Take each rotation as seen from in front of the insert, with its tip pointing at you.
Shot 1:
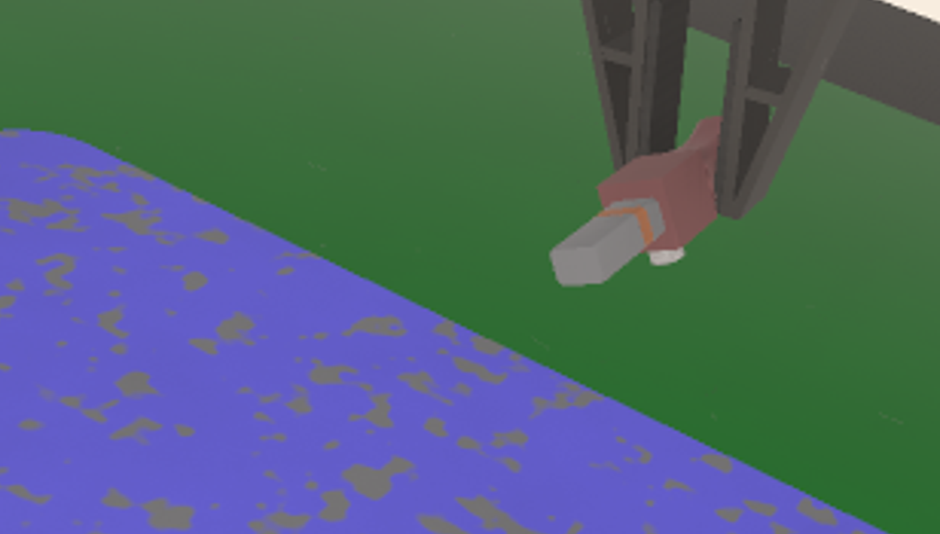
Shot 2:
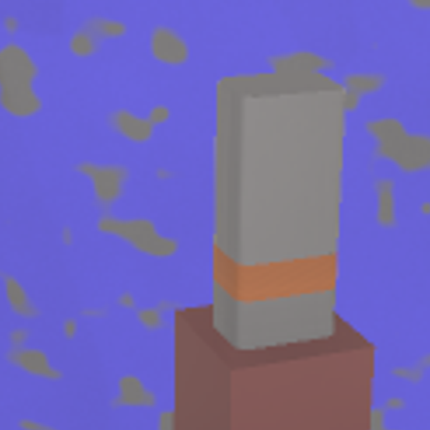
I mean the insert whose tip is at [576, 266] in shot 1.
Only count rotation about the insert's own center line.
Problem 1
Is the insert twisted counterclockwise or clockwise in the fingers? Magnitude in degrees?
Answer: counterclockwise, 23 degrees
